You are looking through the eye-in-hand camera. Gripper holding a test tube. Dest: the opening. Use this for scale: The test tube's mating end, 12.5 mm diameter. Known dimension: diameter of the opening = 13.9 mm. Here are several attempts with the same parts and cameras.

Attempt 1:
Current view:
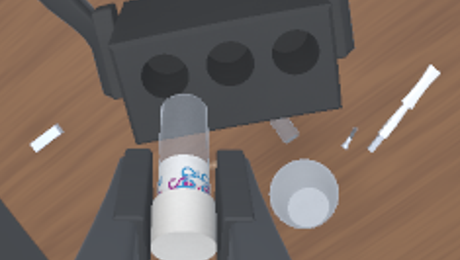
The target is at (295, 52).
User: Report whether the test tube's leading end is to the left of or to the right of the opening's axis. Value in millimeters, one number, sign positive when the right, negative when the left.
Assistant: -33.6

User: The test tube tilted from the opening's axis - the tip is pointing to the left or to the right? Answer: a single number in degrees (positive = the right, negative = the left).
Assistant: 5

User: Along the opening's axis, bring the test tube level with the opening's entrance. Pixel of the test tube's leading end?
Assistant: (184, 87)

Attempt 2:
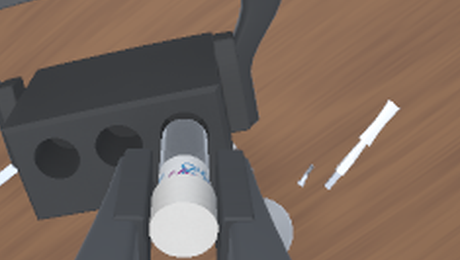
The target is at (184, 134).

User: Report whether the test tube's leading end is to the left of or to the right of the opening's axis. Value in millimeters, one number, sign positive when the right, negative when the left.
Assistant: 0.0

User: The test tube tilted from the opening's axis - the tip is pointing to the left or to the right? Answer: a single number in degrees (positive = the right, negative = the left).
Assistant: 0

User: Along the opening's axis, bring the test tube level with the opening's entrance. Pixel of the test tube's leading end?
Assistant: (184, 134)

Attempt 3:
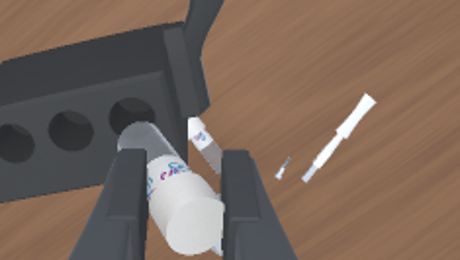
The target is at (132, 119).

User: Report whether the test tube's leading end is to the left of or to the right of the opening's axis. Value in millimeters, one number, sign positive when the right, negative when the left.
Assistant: 2.8

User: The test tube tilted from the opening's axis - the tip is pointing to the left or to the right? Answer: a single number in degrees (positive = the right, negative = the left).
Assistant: -21

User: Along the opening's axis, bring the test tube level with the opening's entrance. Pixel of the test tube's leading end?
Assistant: (141, 122)

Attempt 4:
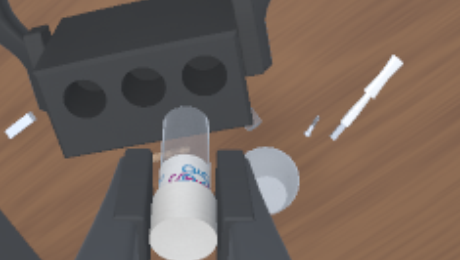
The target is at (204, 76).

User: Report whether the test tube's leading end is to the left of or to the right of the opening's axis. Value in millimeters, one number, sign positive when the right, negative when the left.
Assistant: -5.6

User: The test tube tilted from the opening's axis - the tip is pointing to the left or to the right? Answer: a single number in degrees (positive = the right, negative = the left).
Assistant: 1

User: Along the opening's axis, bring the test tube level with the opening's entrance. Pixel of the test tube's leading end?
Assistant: (186, 87)

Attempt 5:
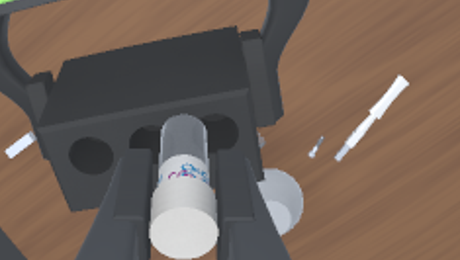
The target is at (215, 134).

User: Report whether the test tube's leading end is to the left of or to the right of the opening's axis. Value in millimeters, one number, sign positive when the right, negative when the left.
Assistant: -9.0

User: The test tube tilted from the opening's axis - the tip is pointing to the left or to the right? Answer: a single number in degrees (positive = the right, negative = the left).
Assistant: 0

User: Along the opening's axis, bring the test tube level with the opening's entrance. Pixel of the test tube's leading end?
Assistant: (183, 118)

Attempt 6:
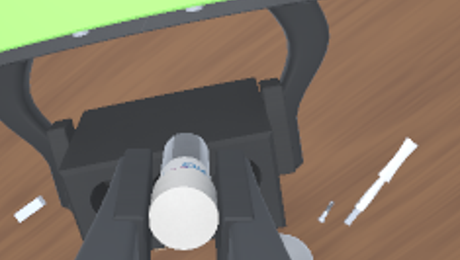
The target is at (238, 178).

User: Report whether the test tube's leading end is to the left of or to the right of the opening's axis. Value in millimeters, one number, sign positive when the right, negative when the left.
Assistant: -14.3

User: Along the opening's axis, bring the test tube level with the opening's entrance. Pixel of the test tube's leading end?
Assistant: (186, 148)

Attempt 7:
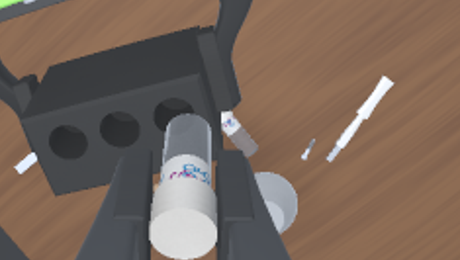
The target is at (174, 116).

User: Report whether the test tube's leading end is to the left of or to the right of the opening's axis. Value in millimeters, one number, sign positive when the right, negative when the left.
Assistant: 4.5

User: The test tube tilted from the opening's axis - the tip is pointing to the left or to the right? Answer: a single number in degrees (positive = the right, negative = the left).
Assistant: 1

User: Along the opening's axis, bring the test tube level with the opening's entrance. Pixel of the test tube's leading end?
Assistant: (189, 86)

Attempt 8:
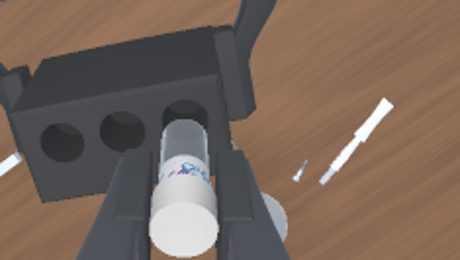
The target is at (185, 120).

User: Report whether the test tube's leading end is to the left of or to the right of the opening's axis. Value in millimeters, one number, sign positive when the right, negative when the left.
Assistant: -0.2

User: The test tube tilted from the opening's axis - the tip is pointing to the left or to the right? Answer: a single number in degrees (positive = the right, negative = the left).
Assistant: 0

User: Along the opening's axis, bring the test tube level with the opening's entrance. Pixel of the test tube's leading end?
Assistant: (184, 121)
